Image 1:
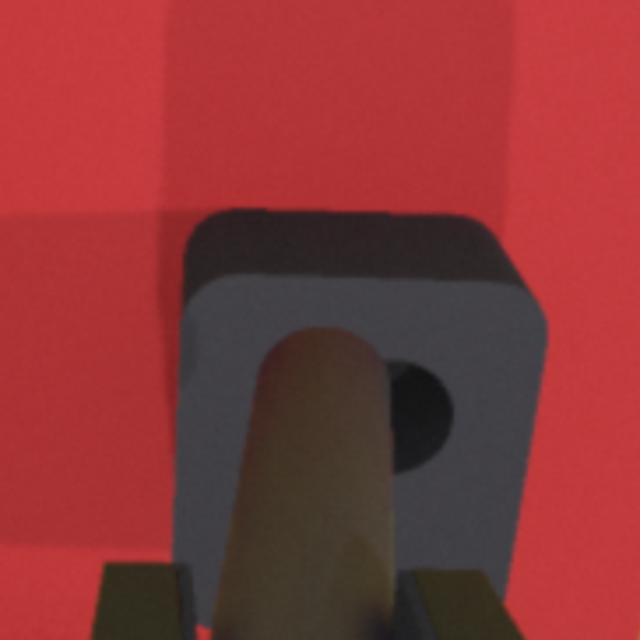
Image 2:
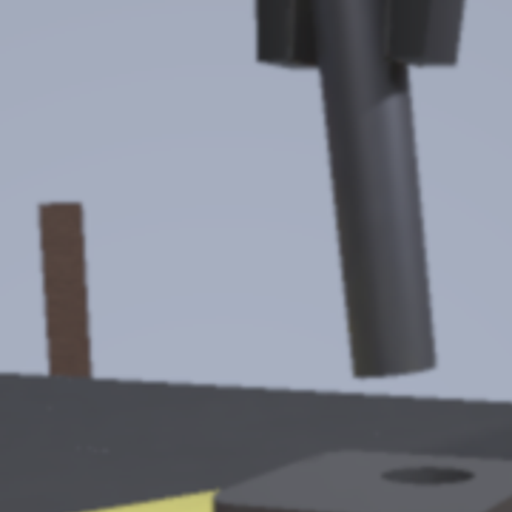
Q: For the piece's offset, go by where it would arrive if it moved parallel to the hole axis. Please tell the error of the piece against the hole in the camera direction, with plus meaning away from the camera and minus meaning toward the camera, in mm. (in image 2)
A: +14 mm

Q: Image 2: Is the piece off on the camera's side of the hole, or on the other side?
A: the other side

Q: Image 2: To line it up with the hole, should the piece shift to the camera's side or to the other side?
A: the camera's side

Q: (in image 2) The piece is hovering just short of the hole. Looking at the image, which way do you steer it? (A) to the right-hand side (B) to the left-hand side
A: A

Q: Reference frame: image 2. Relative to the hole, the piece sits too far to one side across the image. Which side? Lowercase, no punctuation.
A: left

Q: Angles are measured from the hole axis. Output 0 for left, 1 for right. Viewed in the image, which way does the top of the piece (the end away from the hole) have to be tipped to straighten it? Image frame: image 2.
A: 1

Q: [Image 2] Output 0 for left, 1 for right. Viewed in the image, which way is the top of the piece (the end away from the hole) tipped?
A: 0
